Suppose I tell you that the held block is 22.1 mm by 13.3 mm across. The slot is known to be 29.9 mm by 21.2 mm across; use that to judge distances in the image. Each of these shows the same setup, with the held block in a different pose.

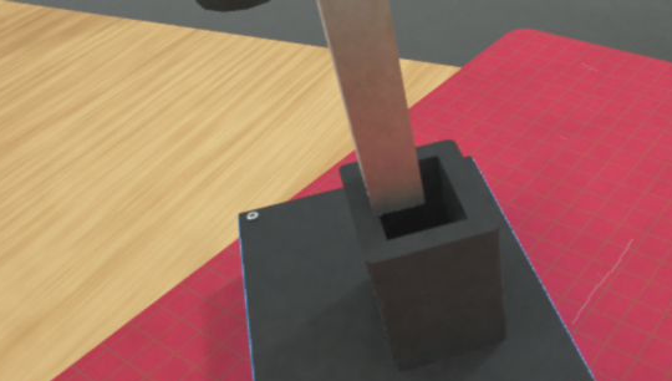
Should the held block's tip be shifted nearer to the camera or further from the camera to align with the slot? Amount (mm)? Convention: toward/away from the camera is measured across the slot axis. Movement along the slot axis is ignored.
4 mm nearer

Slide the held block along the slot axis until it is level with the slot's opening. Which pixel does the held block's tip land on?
[392, 190]

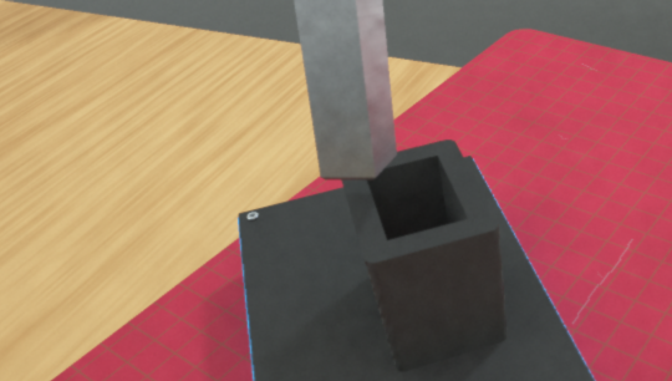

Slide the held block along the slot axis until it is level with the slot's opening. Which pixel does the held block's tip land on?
[370, 203]
